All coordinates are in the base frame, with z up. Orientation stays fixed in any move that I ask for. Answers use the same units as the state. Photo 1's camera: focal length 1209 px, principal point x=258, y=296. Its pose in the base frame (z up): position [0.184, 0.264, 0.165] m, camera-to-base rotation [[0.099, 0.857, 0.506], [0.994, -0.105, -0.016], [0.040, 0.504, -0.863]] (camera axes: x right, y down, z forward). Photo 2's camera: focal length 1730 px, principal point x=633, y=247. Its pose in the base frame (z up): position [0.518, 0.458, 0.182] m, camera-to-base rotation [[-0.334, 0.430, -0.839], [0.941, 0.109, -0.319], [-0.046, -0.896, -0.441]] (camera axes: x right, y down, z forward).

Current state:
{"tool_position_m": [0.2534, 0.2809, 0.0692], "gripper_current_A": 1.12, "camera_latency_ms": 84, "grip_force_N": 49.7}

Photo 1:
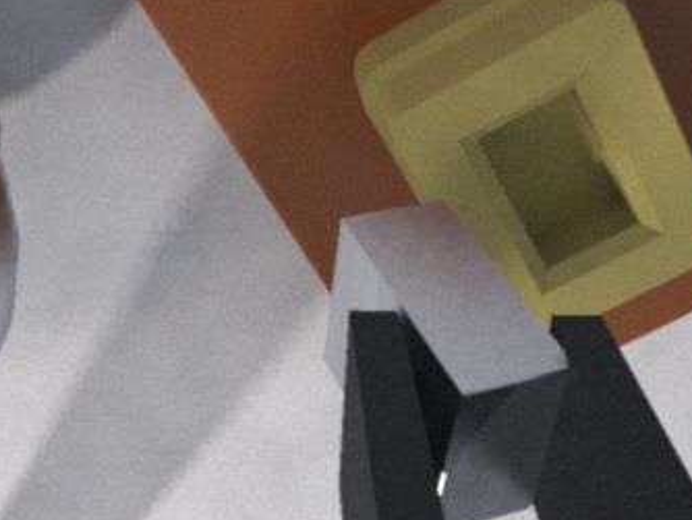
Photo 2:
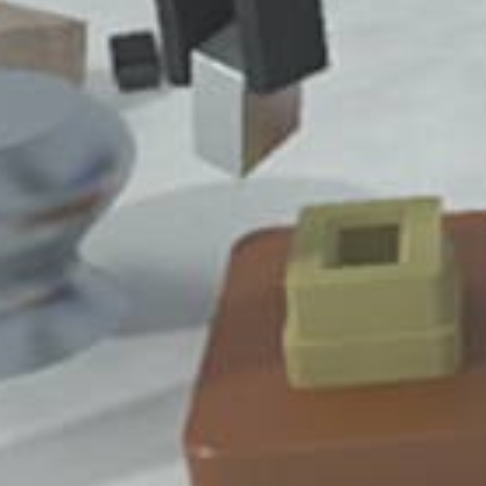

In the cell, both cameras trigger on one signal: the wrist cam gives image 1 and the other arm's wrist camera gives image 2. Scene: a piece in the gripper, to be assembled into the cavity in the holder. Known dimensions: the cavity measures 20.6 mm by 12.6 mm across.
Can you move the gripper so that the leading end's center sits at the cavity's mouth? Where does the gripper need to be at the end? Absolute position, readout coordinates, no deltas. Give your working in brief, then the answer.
Now at [0.2534, 0.2809, 0.0692]
Move by [0.0005, 0.0243, -0.0179]
x: 0.2534 + 0.0005 = 0.2539
y: 0.2809 + 0.0243 = 0.3052
z: 0.0692 - 0.0179 = 0.0513
So: [0.2539, 0.3052, 0.0513]
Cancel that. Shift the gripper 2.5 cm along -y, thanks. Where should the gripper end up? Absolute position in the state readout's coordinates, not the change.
[0.2534, 0.2559, 0.0692]
